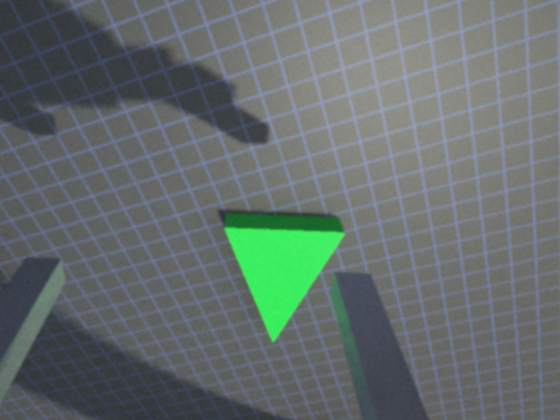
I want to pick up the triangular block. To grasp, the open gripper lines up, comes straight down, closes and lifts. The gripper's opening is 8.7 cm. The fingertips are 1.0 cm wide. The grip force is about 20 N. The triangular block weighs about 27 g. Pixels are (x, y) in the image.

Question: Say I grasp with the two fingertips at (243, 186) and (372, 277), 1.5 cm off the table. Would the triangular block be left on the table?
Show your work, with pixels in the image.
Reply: Way in: clear.
Between the pads: nothing. They close 0.2 cm short of it.
Answer: Yes.
